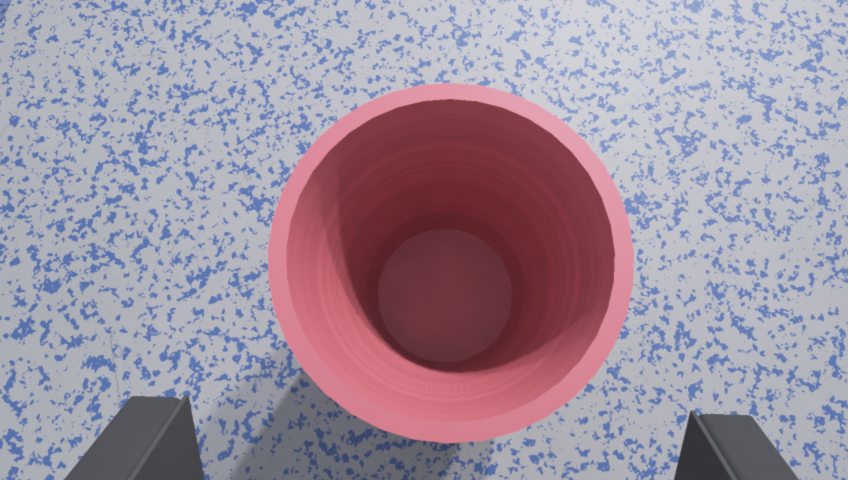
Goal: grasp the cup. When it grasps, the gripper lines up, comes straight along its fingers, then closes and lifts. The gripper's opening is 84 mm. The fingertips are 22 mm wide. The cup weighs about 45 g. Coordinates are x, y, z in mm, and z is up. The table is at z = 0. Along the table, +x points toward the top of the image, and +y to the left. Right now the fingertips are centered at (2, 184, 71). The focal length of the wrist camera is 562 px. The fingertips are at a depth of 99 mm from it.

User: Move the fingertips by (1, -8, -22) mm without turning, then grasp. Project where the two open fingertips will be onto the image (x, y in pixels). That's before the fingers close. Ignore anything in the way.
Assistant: (279, 425) and (672, 437)

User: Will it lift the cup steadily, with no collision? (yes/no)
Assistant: no
